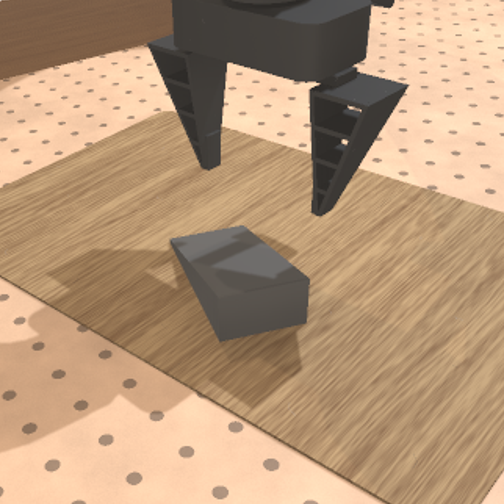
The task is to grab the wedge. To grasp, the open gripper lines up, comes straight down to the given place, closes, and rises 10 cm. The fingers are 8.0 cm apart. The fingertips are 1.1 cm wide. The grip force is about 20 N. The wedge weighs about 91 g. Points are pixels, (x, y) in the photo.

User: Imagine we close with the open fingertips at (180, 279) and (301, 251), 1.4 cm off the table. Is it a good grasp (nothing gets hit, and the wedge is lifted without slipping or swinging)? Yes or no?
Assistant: Yes
